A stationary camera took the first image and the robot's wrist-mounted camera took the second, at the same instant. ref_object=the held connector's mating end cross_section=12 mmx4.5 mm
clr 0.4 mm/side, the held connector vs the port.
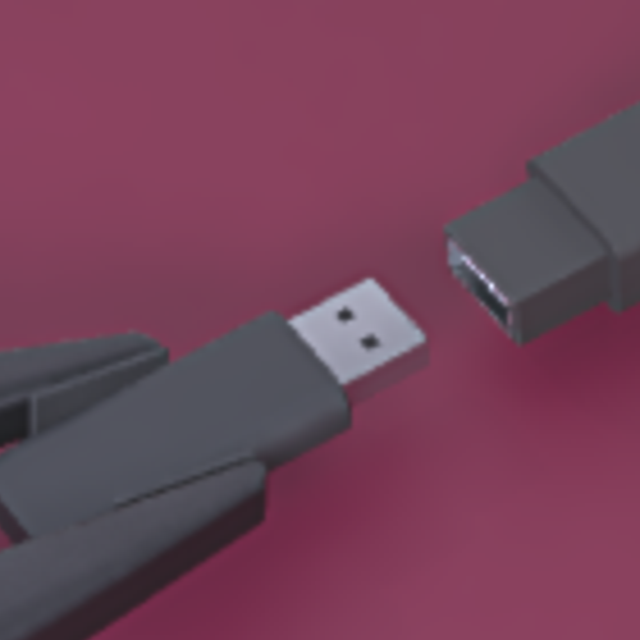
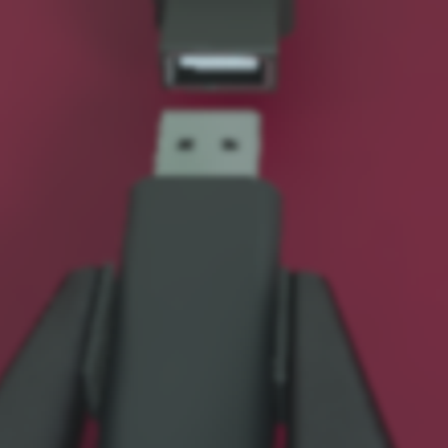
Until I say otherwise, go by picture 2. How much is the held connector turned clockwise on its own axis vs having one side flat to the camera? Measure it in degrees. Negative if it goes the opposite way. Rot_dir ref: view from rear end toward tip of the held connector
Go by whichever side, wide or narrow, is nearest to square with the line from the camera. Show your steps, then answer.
Across its tip, its midline runs from (163, 123) to (260, 124)
Square to the camera, that would run from (163, 119) to (260, 128)
So it's rolled about 6° counterclockwise
Answer: -6
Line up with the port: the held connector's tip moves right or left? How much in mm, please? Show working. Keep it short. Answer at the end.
Tip at (212, 124), port at (218, 72)
Gap along the axis ≈ 10.6 mm
Pushed straight in, it lands at (217, 65)
Its miss has a component of 1.6 px left
Scale that way ≈ 7.77 px/mm
Offset = 1.6 / 7.77 = 0.2 mm
Answer: right, 0.2 mm
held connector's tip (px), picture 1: (401, 320)
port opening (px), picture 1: (480, 286)
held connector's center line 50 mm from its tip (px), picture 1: (25, 521)
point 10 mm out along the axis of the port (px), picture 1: (407, 325)
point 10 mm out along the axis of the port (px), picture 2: (213, 127)
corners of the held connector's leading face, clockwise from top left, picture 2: (162, 110), (260, 111), (261, 137), (164, 135)
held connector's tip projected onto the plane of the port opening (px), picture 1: (479, 279)
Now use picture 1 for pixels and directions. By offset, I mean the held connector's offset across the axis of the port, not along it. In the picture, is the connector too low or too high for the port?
It's too high in the picture.
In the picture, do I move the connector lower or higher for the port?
Move it lower in the picture.
